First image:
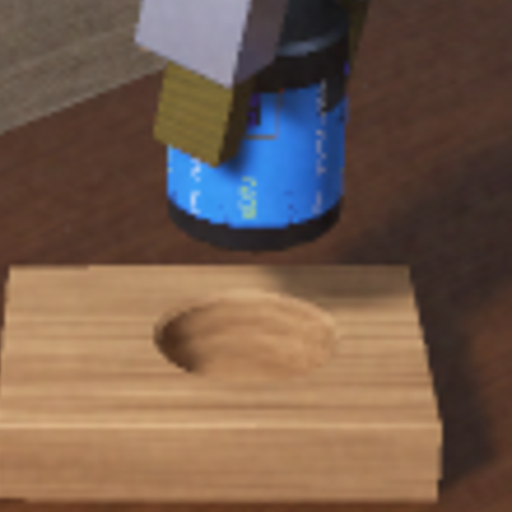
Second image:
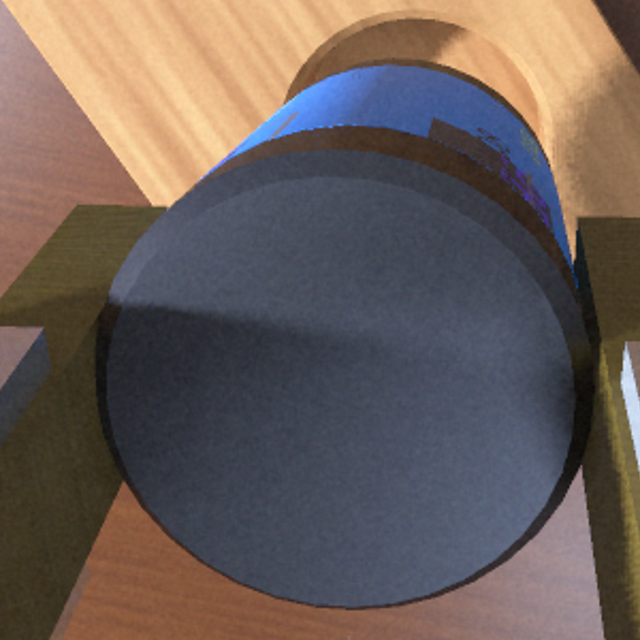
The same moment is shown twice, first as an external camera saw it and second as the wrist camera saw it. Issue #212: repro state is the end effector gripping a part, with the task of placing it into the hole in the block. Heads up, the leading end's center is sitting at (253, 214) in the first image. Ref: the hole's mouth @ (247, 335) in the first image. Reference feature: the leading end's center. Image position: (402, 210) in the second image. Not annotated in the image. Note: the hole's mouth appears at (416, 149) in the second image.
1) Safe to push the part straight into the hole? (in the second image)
Not yet. Move the part 1 mm up in the image. Then slide it straight in.
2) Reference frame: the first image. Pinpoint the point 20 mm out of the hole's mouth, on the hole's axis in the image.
(248, 273)
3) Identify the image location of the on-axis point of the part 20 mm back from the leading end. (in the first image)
(255, 150)
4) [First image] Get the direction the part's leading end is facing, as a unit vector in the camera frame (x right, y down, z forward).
[0.05, 0.86, 0.51]
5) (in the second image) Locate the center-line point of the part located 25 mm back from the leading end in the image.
(383, 267)
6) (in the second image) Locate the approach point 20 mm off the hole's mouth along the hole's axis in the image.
(409, 174)
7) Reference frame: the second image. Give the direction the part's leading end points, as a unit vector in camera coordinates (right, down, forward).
[0.02, -0.22, 0.97]
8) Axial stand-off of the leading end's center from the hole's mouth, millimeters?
39 mm
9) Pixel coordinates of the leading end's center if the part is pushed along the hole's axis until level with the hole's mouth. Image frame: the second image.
(417, 154)
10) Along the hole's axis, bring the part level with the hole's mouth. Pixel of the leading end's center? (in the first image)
(251, 336)
